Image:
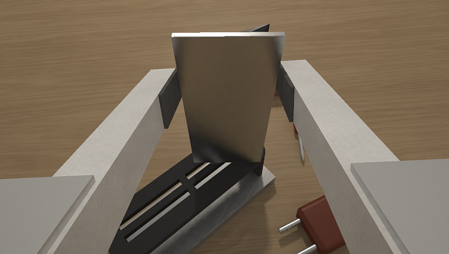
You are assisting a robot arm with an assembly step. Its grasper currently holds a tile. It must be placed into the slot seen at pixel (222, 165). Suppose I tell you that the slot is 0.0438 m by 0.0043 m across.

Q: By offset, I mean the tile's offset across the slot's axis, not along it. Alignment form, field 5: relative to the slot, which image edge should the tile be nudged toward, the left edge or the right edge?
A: Left edge

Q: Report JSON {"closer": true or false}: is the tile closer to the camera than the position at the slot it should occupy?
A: {"closer": false}

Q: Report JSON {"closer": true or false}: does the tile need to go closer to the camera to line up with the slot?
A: {"closer": true}

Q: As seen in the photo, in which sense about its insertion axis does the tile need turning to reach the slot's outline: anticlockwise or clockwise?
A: anticlockwise

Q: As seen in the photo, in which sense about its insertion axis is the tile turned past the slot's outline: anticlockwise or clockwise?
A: clockwise

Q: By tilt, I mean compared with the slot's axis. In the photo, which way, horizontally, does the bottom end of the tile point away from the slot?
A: Left
